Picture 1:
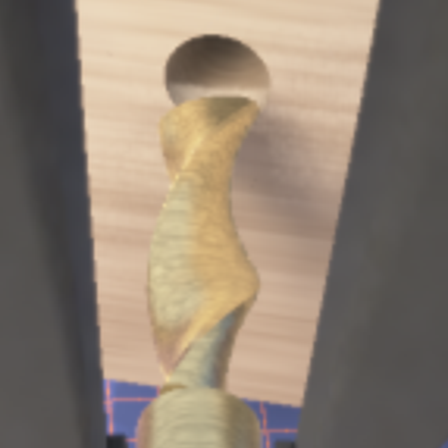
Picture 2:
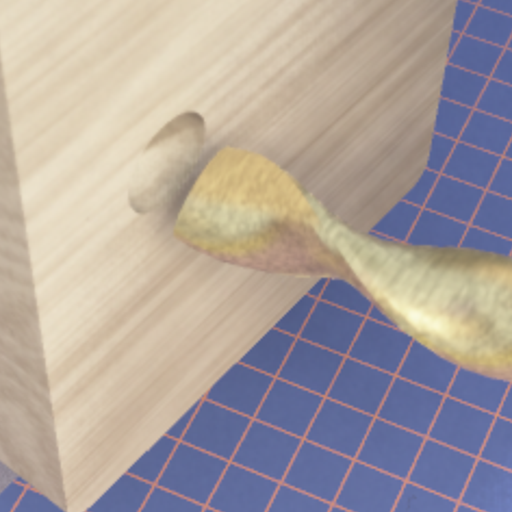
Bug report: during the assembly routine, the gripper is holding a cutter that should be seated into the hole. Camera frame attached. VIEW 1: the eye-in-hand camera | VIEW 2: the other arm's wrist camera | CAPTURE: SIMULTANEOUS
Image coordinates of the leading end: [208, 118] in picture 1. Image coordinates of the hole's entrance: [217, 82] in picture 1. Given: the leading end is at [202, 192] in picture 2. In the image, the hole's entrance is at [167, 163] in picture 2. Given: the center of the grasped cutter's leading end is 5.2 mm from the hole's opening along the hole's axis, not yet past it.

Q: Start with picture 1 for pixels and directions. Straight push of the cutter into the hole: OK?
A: Not yet. Swing the cutter's rear end 7 degrees left and 7 degrees farther from the camera, pivoting on its leading end. Move the cutter 0.8 mm closer to the camera. Then slide it straight in.
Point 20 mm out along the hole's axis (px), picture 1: [189, 202]
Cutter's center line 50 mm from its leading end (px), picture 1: [199, 426]
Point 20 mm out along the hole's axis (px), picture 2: [309, 257]
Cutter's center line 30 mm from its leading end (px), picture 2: [447, 295]
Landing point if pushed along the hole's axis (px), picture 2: [166, 168]
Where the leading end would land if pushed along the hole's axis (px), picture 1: [216, 87]

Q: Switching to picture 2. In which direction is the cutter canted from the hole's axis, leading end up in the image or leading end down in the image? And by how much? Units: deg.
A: Down, 10 degrees
